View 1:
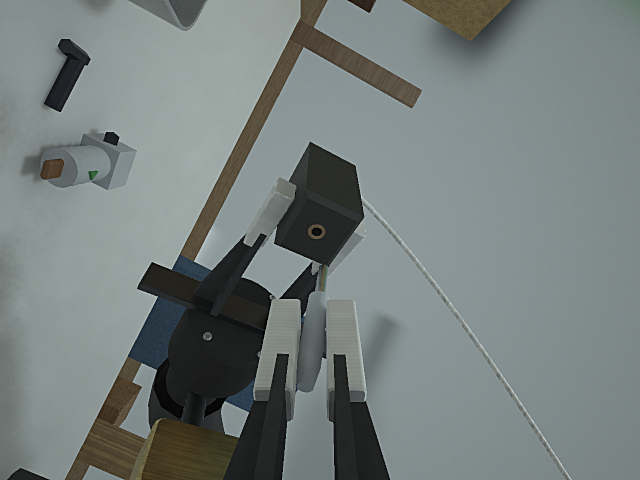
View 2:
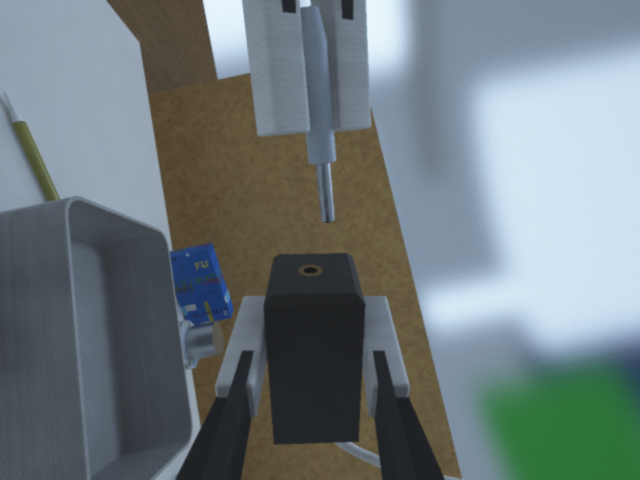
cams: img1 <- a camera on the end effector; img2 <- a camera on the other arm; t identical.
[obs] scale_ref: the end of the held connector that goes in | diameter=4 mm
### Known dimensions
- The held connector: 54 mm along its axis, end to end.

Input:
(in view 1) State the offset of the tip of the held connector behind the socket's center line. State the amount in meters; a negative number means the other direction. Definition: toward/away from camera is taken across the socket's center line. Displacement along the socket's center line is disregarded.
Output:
+0.0055
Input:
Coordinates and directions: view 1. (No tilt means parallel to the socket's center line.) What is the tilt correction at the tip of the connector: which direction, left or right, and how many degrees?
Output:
Left, 6°
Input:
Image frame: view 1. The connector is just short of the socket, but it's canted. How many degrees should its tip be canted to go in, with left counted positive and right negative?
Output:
+6°
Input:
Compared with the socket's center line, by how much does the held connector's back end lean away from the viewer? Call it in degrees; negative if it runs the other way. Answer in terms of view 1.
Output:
0
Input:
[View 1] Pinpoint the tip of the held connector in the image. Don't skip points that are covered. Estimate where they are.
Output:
(323, 267)
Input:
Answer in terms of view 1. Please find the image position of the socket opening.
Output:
(316, 231)
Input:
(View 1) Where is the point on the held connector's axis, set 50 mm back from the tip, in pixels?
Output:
(307, 374)
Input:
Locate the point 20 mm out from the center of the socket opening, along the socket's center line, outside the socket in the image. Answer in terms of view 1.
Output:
(315, 260)
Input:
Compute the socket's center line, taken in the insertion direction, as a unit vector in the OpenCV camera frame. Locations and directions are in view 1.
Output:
[0.00, -0.58, 0.82]
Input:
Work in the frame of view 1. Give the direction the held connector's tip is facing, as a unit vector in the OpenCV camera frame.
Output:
[0.10, -0.57, 0.82]
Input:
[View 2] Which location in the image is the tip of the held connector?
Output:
(328, 221)
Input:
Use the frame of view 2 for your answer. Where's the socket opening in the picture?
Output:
(310, 270)
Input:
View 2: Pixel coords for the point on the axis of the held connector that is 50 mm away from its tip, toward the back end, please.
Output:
(309, 28)
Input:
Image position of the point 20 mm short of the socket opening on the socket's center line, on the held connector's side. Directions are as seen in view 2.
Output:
(309, 211)
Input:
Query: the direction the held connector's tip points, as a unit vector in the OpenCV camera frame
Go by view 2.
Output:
[0.09, 0.91, 0.41]
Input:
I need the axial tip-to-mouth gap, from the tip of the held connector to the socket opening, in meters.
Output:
0.0179 m
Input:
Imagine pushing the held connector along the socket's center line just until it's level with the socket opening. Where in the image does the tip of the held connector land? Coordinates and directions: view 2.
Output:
(327, 274)
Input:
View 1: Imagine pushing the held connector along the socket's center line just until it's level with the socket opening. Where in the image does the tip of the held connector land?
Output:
(323, 241)
